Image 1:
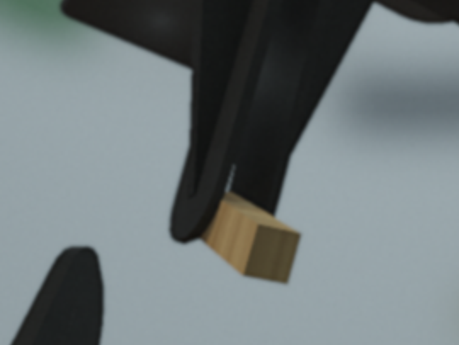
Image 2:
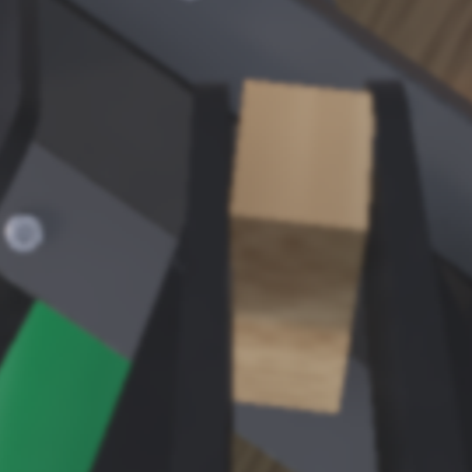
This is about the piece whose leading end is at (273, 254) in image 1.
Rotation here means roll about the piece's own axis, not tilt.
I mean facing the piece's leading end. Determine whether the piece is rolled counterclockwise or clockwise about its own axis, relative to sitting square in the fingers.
Counterclockwise
